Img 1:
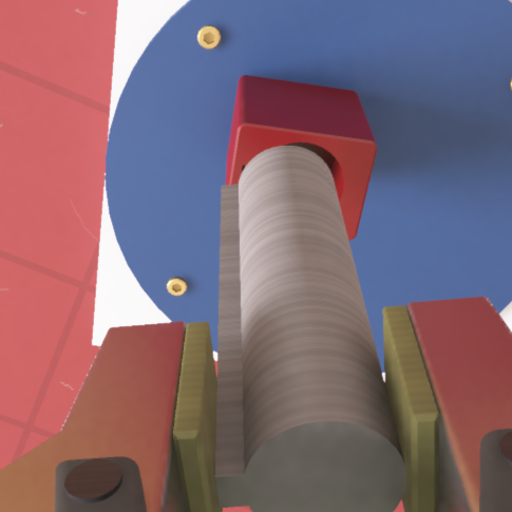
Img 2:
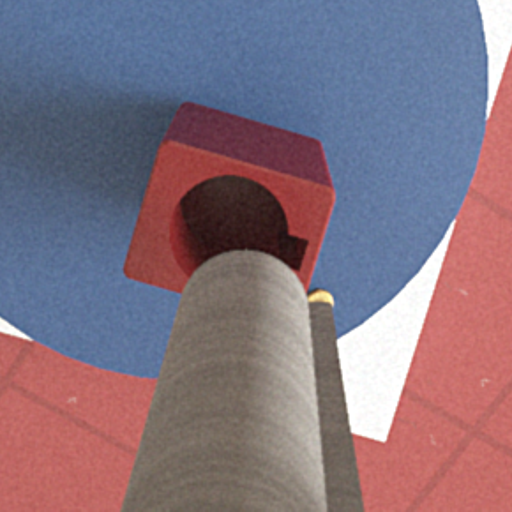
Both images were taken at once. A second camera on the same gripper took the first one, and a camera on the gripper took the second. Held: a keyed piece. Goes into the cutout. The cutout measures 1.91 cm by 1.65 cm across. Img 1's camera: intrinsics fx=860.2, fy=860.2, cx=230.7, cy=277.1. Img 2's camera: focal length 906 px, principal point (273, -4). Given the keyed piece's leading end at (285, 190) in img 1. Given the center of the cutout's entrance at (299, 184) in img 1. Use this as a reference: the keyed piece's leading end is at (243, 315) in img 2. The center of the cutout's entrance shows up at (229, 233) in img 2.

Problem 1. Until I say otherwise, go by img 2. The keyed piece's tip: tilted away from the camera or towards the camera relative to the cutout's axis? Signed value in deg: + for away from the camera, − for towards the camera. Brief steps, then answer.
If it were straight, the keyed piece would be seen about 23° from end-on
It's seen about 22° from end-on
Its rear end leans 23 - 22 = 1° towards the camera, so its tip points away from the camera
Final answer: 1

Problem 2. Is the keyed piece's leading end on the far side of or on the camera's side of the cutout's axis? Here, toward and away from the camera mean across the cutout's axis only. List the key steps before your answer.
Img 2: tip at (243, 315), cutout at (229, 233)
Img 1: tip at (285, 190), cutout at (299, 184)
Let g be the gap along the axis, d the offset away from img 2's camera, and s the offset to the right in img 2
s ≈ 2.9 mm
In img 2 it looks 9.3 mm out along the axis: 0.32 g + 0.95 d - 0.03 s = 9.3
In img 1 it looks 0.7 mm out along the axis: 0.4 g - 0.91 d - 0.1 s = 0.7
Solving: g = 14.1 mm, d = 5.1 mm
Final answer: far side

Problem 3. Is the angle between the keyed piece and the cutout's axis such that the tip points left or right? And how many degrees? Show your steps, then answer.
Tip at (243, 315)
30 mm back along its center line: (231, 446)
If it were straight, that would be at (235, 454)
The difference has a component of 4.3 px left
At about 11.2 px/mm, that's 4.3 / 11.2 = 0.4 mm
Its rear end leans asin(0.4 / 30) = 1° that way, so its tip points right
Final answer: 1° right

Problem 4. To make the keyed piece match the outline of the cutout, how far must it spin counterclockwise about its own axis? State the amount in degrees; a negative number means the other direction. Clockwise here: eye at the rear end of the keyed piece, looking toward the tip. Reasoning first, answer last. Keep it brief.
Across its tip, its midline runs from (167, 311) to (319, 318)
Matched to the cutout, that would run from (170, 293) to (316, 336)
So it's rolled about 14° counterclockwise
Final answer: -14
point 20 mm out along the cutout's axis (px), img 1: (305, 233)
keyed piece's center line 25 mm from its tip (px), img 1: (295, 265)
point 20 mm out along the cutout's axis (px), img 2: (221, 290)
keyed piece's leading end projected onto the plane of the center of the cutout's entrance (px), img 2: (246, 272)
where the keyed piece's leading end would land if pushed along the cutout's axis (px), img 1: (282, 159)

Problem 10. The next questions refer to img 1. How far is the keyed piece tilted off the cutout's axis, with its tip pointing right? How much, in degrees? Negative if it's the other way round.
-1
